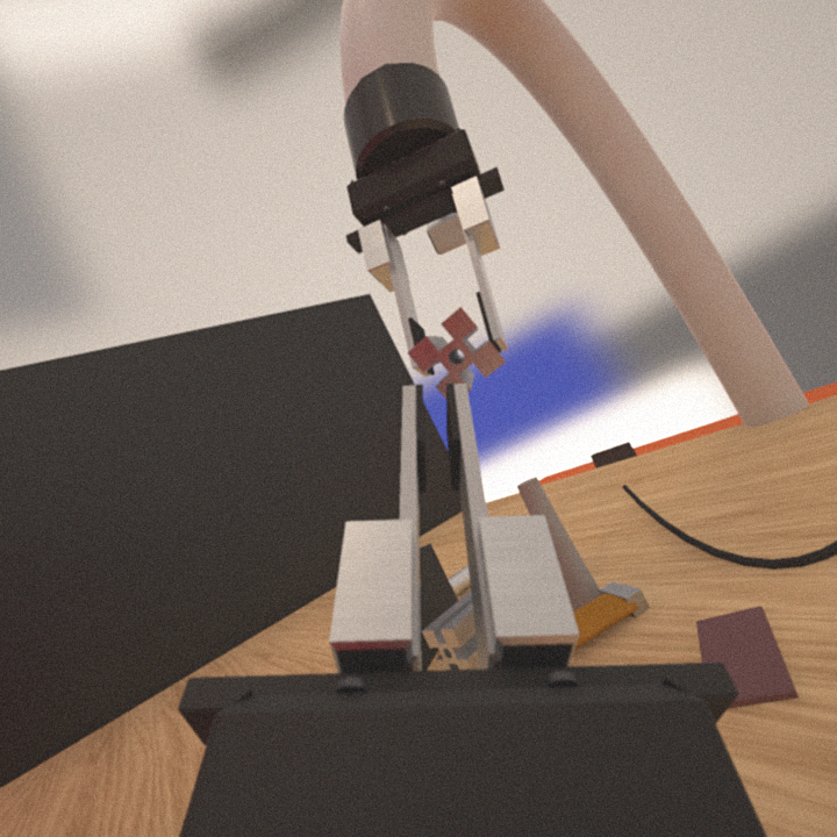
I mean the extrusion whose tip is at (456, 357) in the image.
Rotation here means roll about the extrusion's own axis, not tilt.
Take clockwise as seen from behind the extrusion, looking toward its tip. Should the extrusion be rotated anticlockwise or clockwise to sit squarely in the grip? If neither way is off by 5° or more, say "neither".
Anticlockwise
